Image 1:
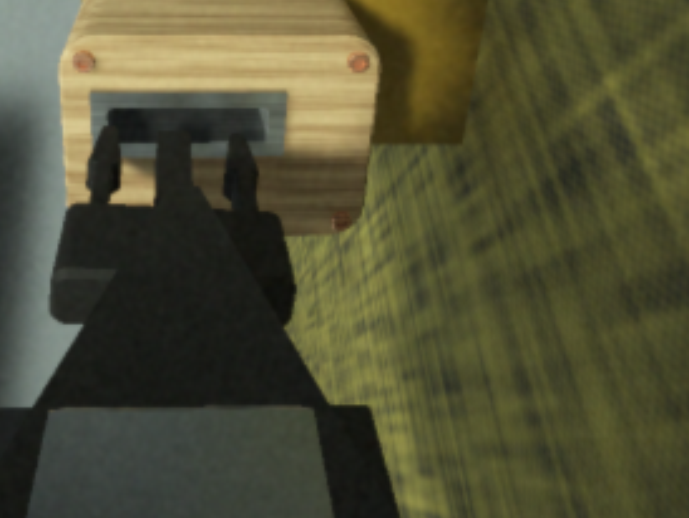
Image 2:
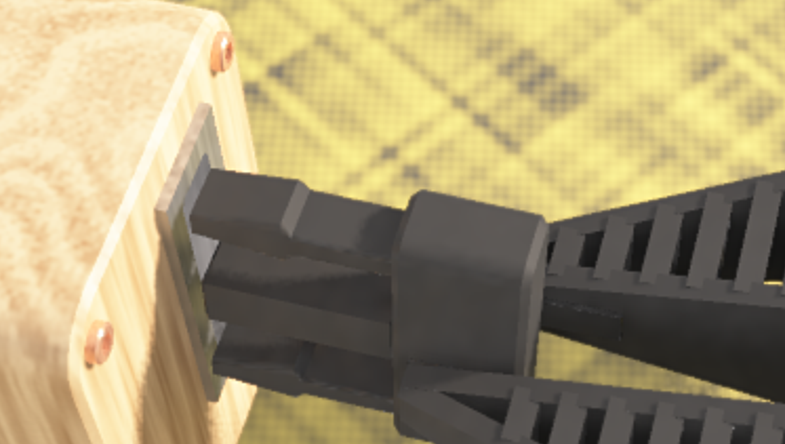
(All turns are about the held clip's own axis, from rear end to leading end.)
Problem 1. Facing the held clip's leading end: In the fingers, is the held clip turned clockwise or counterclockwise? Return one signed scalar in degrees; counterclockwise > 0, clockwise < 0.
5
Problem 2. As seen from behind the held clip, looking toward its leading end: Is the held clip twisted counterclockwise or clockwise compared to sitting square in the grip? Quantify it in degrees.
Clockwise, 5°
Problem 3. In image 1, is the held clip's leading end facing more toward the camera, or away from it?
Away
